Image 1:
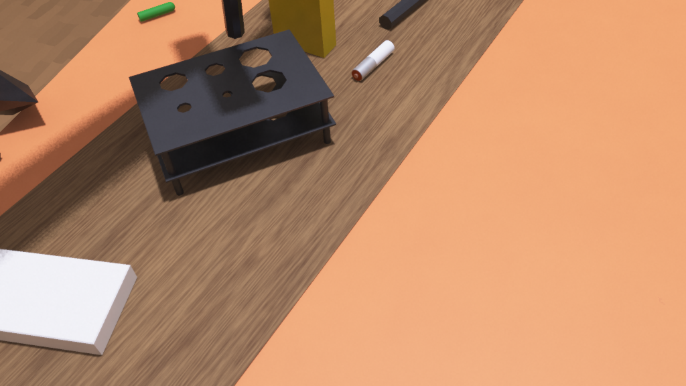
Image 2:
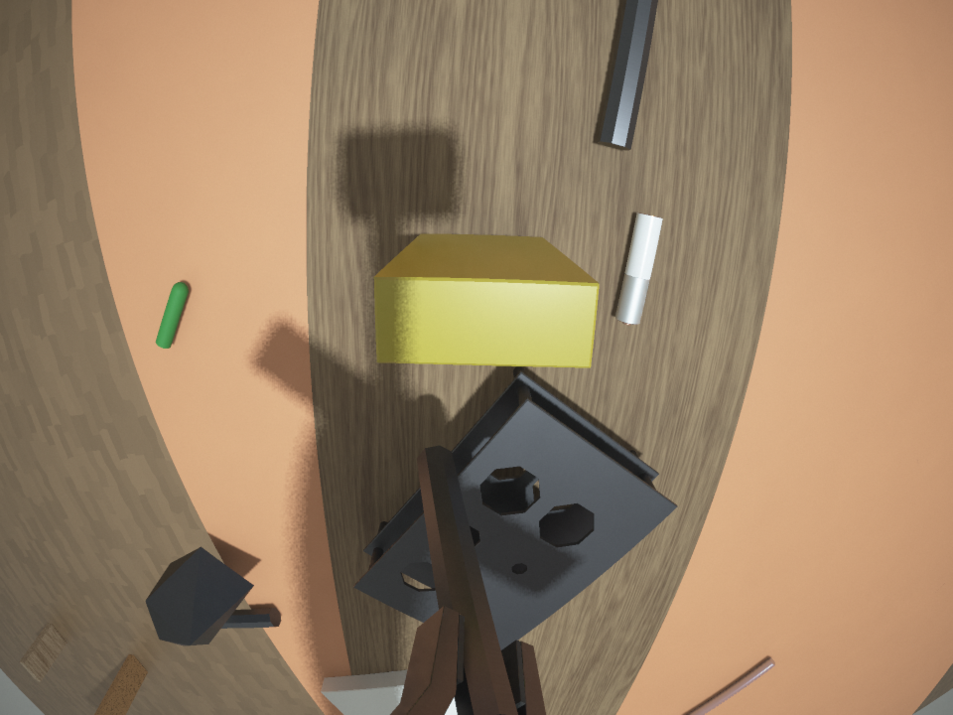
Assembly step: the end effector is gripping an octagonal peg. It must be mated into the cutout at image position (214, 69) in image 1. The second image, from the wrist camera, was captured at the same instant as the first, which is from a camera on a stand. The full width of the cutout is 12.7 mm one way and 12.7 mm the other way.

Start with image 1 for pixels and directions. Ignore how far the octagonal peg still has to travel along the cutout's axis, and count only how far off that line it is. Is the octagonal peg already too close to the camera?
No

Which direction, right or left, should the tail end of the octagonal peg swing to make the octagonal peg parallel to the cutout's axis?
left

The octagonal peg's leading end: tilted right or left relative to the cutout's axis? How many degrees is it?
left, 3.4°

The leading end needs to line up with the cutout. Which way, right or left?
left

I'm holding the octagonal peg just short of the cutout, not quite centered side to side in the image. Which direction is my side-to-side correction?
Leftward.

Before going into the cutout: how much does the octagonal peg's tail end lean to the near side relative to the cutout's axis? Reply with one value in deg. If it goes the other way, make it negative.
+11.3

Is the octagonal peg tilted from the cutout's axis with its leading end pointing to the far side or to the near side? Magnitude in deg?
far side, 11.3°
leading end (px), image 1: x=235, y=32
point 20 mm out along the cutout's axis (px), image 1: x=208, y=44
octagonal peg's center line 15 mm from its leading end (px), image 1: x=233, y=16
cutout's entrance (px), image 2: x=463, y=538
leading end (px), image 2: x=435, y=460
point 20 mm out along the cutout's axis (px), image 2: x=462, y=573
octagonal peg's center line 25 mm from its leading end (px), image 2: x=444, y=509
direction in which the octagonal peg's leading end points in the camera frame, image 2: [-0.18, -0.43, 0.88]
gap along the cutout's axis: 2 mm
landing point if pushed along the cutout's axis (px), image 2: x=435, y=456
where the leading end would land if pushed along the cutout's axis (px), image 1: x=235, y=35

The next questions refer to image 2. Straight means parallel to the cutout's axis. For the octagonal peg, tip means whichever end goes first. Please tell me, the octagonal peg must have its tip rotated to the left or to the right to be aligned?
To the right.

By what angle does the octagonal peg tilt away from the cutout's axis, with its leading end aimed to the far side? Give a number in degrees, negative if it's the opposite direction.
-5.0

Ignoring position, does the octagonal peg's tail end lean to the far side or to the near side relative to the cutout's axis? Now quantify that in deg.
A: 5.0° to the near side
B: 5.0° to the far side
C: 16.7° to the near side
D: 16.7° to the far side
B
